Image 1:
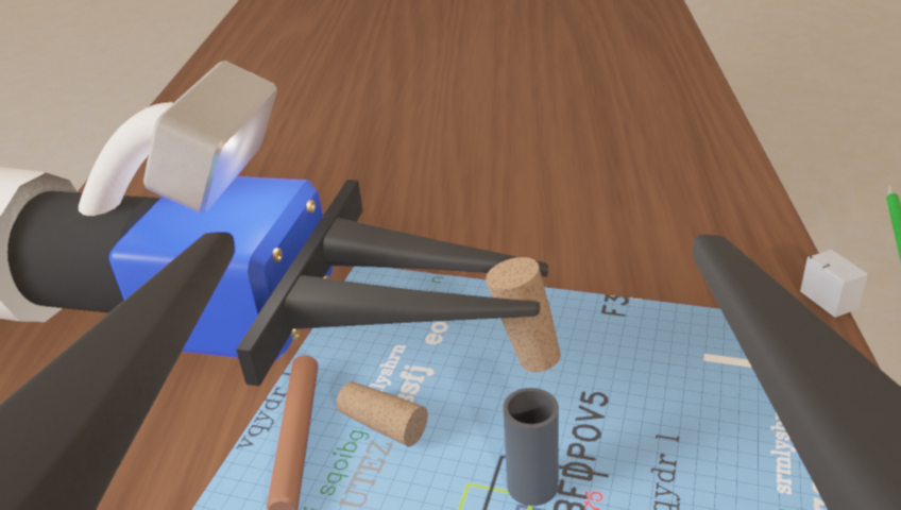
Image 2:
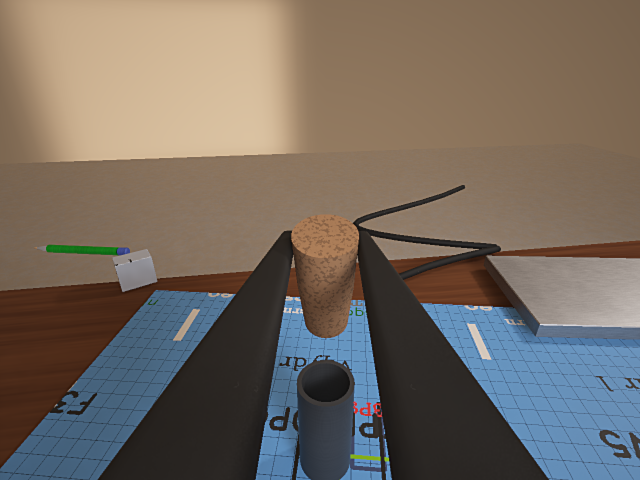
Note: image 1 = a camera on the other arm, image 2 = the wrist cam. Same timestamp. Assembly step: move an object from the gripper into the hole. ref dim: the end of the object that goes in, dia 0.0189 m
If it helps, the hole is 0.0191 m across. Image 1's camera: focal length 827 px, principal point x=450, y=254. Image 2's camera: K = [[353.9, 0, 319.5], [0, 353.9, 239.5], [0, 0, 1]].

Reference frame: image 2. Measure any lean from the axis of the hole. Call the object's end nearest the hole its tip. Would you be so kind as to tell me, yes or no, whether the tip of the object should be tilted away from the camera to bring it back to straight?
No
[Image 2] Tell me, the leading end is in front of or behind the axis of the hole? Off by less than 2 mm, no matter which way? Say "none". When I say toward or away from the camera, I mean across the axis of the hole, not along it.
behind
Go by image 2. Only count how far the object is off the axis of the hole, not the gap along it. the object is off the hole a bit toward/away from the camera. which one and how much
away, 4.4 mm
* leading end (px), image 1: x=540, y=358
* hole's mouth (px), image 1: x=530, y=407
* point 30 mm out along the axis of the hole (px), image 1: x=529, y=352
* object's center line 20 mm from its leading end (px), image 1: x=527, y=318
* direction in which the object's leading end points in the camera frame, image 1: [0.31, 0.82, 0.48]
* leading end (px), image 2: x=326, y=319
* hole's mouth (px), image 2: x=325, y=381
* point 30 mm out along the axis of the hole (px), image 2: x=326, y=321
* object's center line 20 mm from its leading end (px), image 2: x=325, y=283
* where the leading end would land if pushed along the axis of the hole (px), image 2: x=325, y=372
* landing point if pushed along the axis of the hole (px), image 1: x=541, y=408
